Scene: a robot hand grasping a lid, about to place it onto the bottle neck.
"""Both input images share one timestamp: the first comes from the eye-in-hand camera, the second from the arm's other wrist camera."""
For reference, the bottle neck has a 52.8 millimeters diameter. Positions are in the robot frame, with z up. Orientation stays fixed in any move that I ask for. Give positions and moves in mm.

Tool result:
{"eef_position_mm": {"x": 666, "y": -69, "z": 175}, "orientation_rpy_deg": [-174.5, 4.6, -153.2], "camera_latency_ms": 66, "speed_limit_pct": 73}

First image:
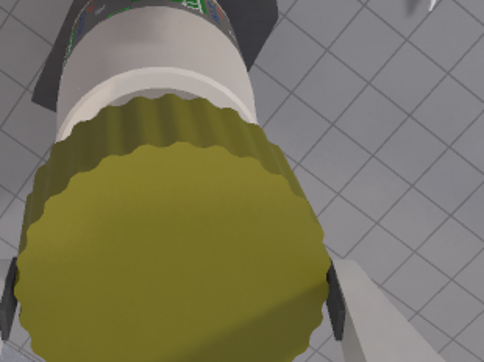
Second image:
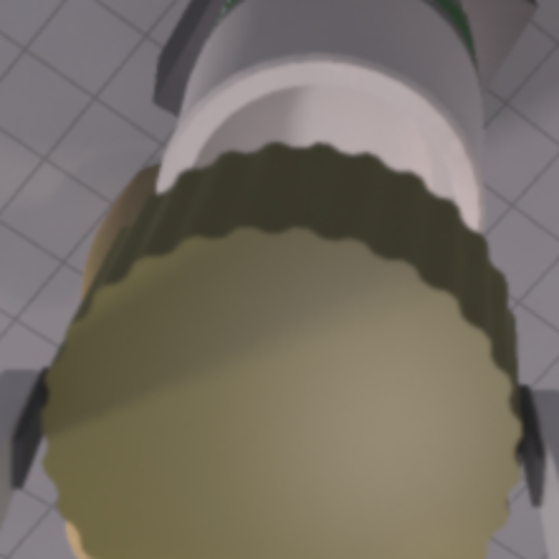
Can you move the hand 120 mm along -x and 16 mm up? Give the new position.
{"x": 546, "y": -69, "z": 191}
